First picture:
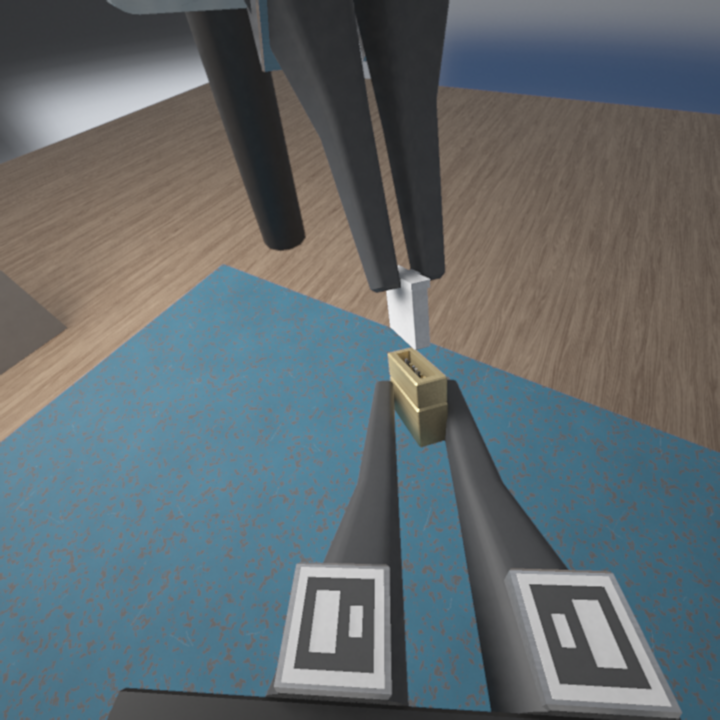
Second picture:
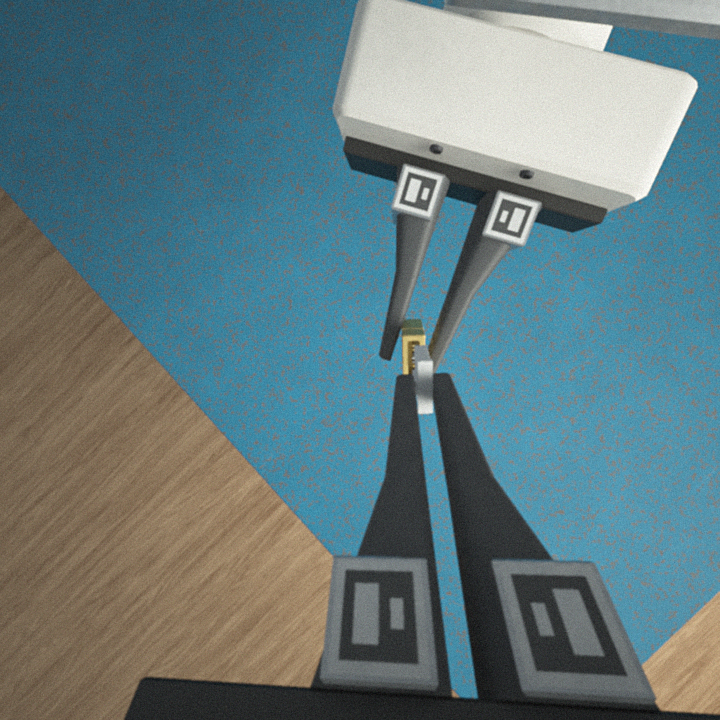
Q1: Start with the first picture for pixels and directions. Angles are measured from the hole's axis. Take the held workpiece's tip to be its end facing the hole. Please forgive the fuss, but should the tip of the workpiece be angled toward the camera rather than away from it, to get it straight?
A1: Yes
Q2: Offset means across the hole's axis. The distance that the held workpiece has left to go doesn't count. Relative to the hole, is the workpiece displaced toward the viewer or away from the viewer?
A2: Toward the viewer
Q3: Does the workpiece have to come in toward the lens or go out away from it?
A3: out
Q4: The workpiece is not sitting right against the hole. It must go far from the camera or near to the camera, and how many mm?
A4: Far from the camera, by 3.2 mm.
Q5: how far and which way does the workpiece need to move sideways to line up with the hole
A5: 1.1 mm right
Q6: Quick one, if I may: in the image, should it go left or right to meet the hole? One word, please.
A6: right
